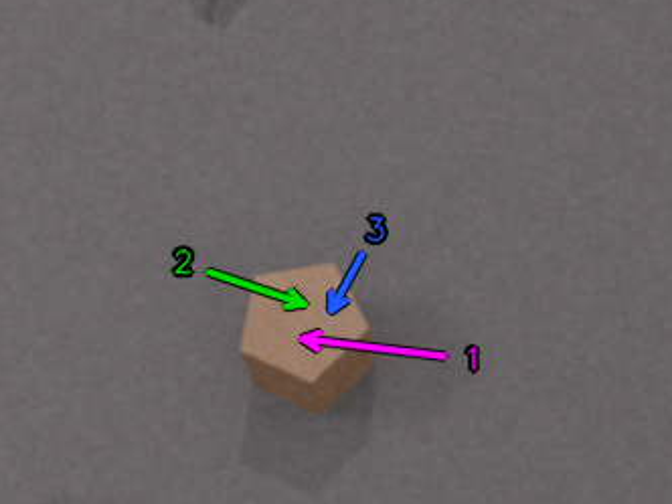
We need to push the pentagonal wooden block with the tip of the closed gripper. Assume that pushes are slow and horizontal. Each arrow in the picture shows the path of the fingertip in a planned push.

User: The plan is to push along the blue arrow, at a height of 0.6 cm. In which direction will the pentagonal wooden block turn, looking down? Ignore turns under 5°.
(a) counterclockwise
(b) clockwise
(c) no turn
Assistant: c
